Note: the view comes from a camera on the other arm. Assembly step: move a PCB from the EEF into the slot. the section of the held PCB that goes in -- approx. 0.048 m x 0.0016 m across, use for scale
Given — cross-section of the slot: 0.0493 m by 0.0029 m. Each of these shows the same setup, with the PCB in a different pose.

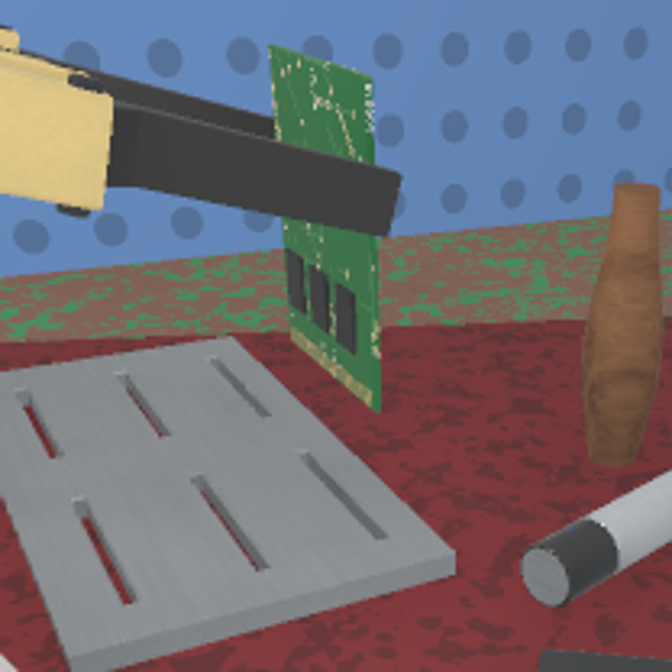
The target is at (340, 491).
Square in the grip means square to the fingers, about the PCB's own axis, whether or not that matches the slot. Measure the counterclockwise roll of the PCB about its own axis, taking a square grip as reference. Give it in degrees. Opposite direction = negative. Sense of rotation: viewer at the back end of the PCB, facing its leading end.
0.0
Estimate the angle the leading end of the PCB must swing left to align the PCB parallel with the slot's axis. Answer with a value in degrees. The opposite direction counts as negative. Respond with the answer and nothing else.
-0.5

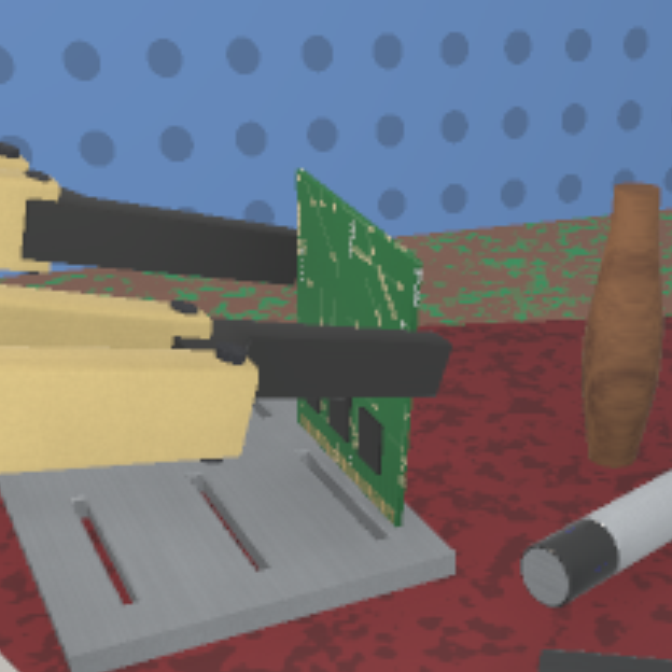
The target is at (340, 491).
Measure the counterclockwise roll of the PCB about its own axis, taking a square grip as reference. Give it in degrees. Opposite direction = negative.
-4.1
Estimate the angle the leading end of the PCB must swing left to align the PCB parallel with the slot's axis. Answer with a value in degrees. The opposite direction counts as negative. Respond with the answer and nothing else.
-4.3

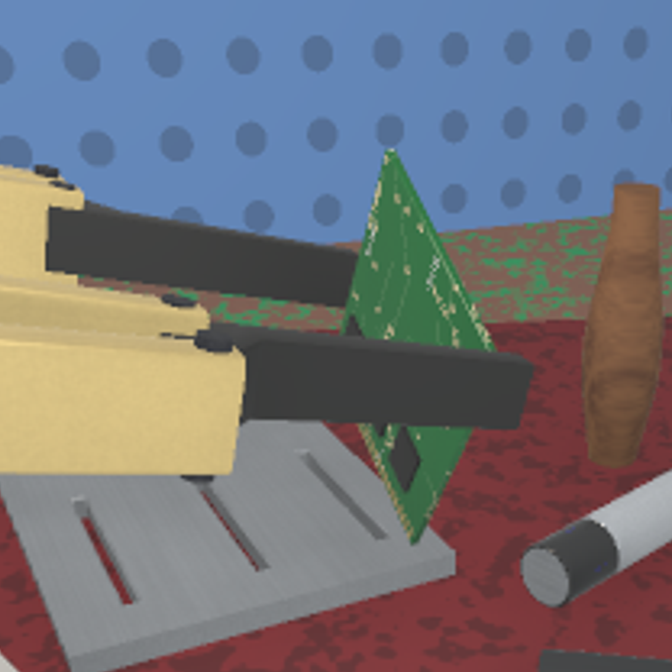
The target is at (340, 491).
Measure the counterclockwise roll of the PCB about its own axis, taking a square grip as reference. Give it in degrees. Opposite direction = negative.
-0.1
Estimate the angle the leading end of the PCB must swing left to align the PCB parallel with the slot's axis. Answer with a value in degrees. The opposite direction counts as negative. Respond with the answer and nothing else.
-11.8

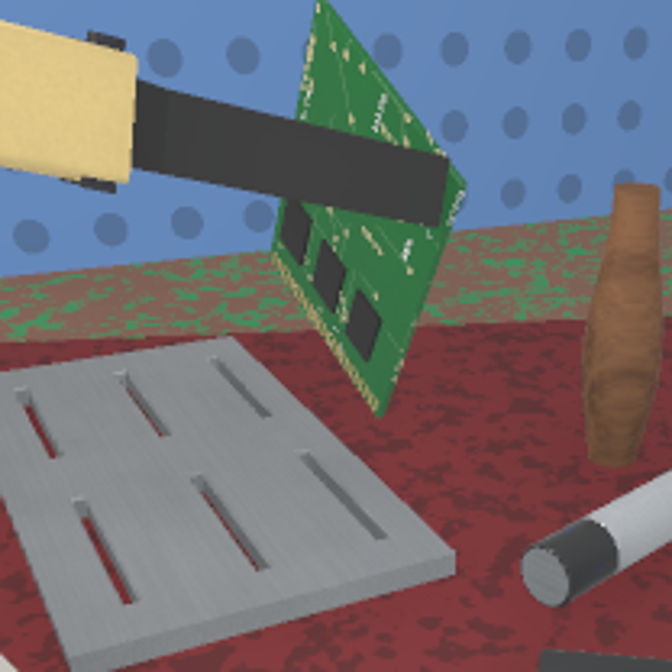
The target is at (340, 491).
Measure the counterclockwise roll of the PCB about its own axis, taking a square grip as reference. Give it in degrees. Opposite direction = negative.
10.6
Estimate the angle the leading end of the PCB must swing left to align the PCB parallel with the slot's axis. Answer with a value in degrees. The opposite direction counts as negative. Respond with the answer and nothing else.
-12.9

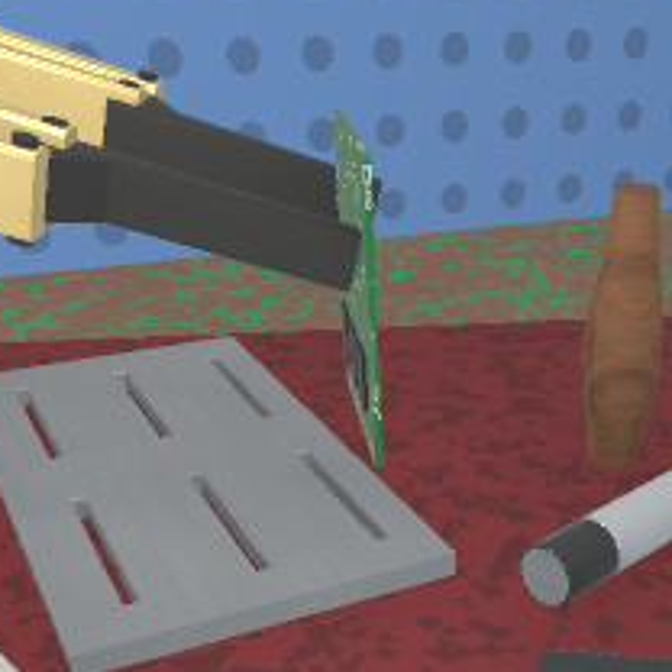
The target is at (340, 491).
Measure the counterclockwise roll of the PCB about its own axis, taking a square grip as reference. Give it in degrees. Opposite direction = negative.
13.5
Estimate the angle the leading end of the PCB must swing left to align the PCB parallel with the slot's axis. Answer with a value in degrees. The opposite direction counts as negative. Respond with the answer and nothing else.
0.0

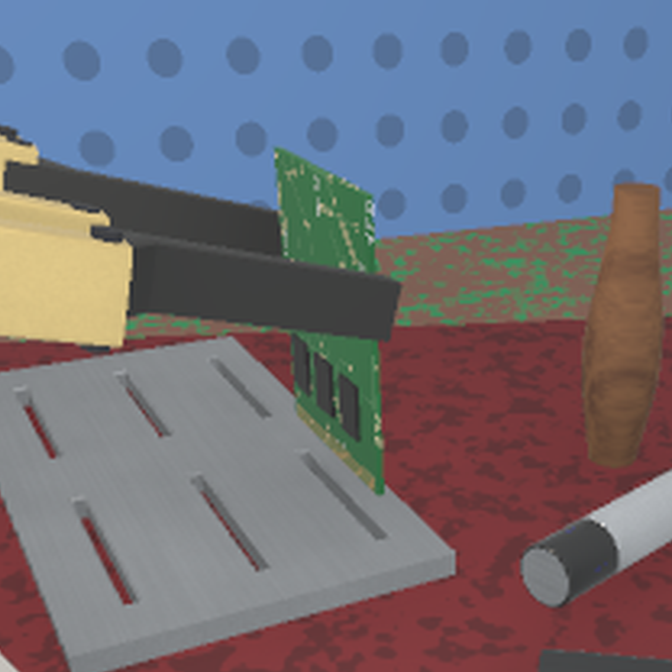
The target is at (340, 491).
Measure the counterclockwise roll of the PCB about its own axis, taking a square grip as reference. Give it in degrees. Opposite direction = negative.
0.0
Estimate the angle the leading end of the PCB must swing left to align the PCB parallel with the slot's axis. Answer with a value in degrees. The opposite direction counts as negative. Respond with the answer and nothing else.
0.0

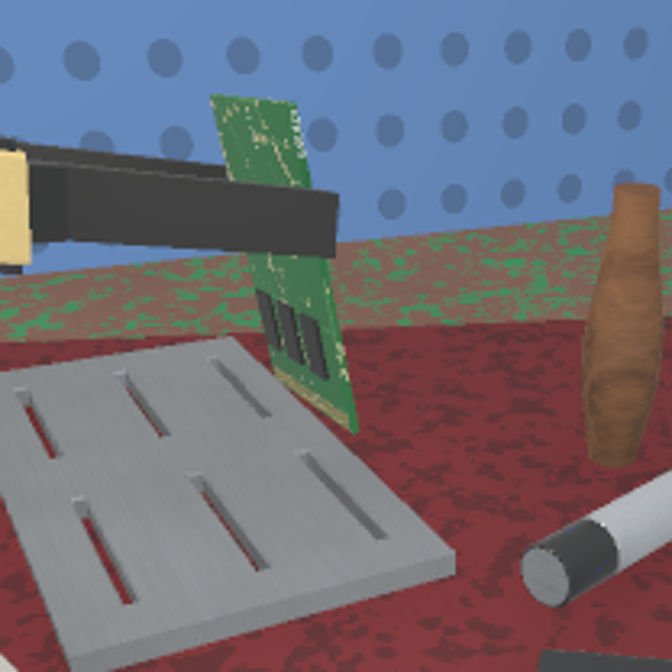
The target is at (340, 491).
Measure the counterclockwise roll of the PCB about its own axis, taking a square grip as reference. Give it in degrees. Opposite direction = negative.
0.0
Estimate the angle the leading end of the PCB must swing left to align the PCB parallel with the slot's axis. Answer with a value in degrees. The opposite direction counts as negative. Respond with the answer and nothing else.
7.5

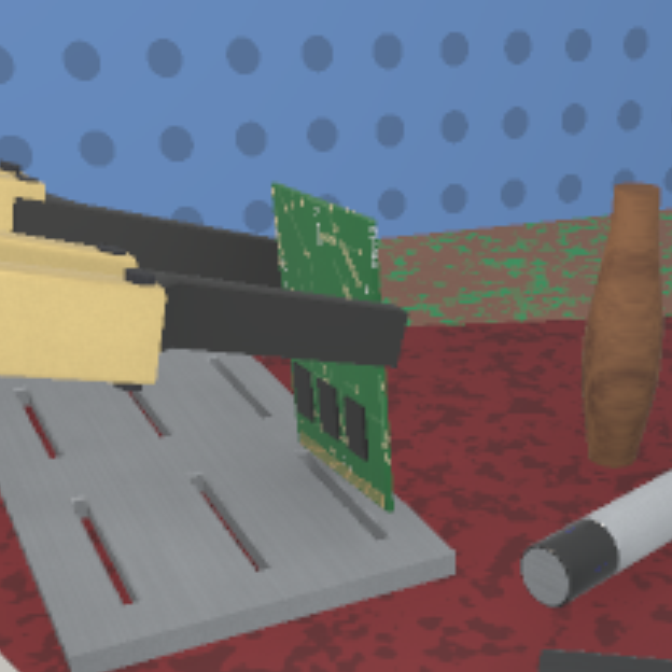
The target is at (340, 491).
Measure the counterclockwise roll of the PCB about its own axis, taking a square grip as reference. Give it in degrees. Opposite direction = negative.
0.0
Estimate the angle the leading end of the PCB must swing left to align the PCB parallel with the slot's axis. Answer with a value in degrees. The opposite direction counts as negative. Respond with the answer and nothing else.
1.4
